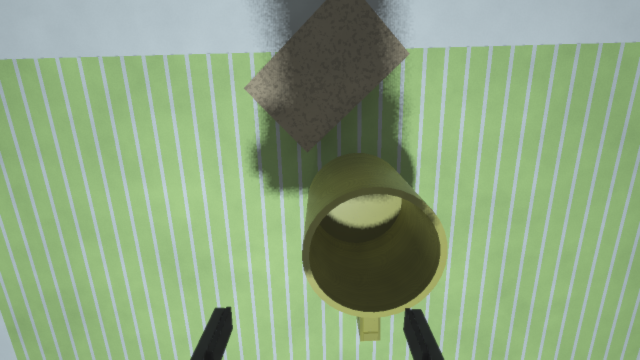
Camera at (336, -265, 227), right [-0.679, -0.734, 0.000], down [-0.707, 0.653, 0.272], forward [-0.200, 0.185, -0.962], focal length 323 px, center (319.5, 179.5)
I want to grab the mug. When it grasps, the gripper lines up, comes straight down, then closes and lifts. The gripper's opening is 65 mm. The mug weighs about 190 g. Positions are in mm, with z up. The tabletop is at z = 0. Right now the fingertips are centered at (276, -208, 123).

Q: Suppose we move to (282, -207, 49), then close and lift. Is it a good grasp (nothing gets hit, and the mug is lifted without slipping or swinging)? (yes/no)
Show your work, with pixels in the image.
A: Open fingertips: (256, 227) and (364, 228)
Their height above the table: 49 mm
Way in: clear.
The fingers overlap it by 34 mm from their tips.
Width at the pads: 3 mm
Once gripped, the pads press on it head-on.
Weight: about 190 g
Center of mass: (362, 228), 35 mm horizontally from the middle of where it's gripped
The pads can hold that.
Answer: yes

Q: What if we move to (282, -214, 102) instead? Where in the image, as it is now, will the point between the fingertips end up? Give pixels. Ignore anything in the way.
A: (318, 267)

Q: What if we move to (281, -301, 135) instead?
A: (542, 147)

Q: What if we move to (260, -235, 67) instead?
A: (375, 235)

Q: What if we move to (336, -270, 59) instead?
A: (327, 82)
